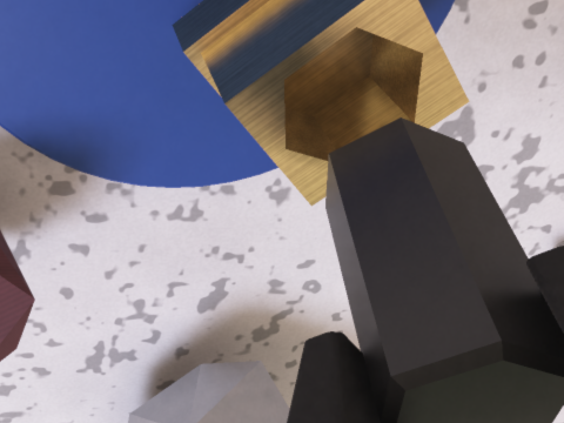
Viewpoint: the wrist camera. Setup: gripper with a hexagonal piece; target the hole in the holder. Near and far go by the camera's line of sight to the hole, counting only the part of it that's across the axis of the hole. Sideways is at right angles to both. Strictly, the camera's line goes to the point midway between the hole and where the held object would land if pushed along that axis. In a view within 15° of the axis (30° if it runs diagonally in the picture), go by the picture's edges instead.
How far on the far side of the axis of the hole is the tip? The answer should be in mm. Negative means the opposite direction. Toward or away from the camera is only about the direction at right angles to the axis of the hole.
6.4
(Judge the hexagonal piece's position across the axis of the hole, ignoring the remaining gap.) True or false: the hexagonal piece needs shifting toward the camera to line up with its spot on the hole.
True
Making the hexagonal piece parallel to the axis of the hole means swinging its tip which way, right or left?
Left
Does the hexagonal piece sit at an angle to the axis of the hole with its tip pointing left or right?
Right
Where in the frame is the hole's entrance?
(352, 102)
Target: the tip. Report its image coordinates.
(389, 170)
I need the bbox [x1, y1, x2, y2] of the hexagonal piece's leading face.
[332, 123, 450, 212]
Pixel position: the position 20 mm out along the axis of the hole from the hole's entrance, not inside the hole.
(423, 188)
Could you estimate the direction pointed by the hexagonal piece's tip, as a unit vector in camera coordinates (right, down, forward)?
[0.00, -0.66, 0.76]
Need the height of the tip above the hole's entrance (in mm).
8.4
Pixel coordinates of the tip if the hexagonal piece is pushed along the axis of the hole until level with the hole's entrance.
(363, 137)
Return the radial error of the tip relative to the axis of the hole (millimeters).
6.7
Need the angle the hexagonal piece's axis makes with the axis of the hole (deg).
11.9
